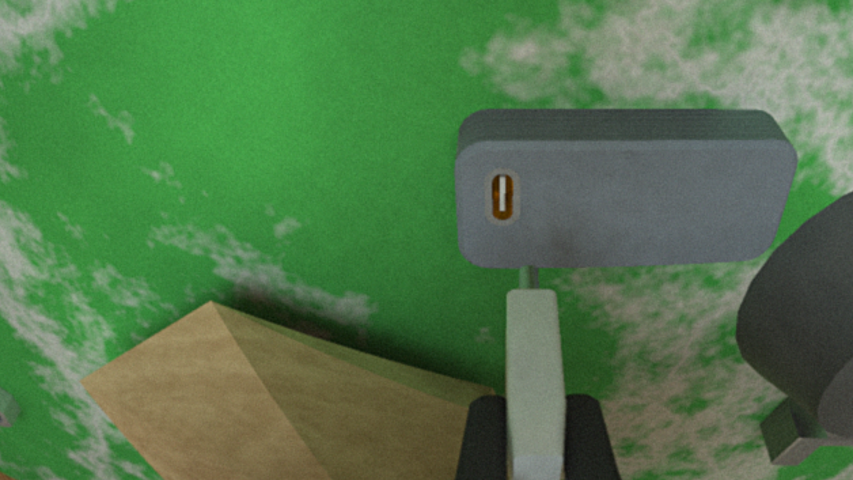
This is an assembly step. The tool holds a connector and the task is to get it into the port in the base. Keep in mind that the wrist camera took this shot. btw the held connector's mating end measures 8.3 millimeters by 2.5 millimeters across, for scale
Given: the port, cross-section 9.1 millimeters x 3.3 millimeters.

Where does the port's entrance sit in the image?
[502, 197]

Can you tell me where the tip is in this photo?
[528, 285]

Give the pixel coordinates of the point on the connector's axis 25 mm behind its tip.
[534, 445]

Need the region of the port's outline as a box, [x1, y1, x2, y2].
[491, 174, 513, 219]

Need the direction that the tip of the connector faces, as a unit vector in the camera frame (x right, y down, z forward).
[0.00, -0.51, 0.86]

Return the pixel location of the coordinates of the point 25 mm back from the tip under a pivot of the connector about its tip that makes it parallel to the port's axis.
[535, 445]

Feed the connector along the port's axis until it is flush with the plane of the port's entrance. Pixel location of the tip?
[524, 206]

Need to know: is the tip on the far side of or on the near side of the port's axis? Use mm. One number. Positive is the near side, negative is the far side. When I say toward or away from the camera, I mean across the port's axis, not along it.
-1.8

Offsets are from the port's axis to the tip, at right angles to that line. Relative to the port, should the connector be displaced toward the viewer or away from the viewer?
Toward the viewer
